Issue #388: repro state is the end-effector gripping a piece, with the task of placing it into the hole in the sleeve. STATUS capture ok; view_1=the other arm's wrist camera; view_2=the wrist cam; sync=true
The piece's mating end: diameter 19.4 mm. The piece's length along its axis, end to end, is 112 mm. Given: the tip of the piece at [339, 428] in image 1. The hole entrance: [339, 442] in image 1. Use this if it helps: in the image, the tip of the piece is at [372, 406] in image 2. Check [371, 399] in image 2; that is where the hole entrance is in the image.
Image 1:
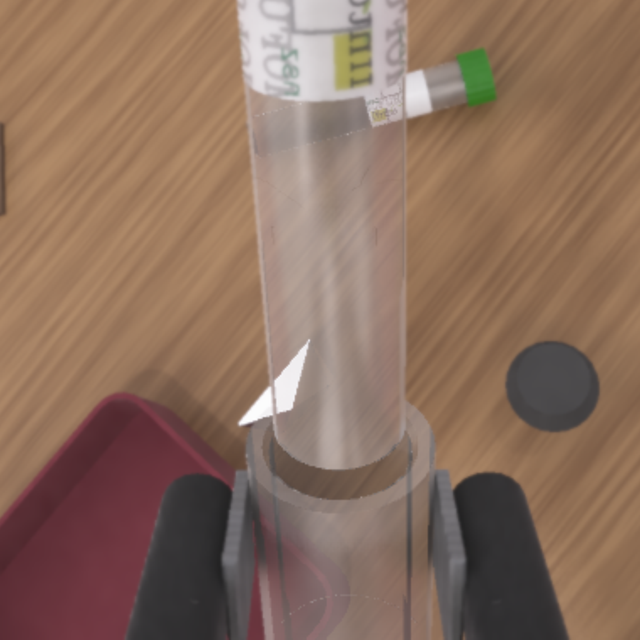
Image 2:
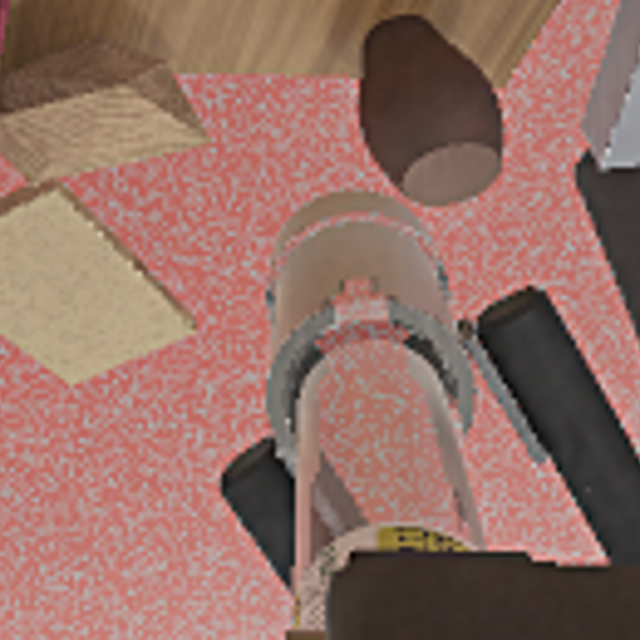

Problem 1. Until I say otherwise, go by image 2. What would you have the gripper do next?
It's lined up and straight, so push it straight in.

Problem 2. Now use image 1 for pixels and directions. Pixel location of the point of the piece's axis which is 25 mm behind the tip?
[333, 286]

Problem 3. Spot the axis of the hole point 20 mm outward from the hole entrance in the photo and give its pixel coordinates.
[335, 333]

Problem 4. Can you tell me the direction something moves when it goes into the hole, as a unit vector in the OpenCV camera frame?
[0.06, 0.87, 0.49]

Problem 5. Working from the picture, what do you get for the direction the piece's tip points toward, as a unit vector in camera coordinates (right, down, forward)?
[0.06, 0.87, 0.49]

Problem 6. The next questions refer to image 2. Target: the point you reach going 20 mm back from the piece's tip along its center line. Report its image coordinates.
[379, 464]

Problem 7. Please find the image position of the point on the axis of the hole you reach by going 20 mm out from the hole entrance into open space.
[378, 455]

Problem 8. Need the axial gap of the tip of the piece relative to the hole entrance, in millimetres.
2.8

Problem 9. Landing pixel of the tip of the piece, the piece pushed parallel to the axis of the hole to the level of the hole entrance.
[371, 399]

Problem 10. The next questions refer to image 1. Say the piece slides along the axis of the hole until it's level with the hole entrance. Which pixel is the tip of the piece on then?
[339, 442]

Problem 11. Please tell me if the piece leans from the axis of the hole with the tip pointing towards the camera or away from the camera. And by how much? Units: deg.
0.0 degrees
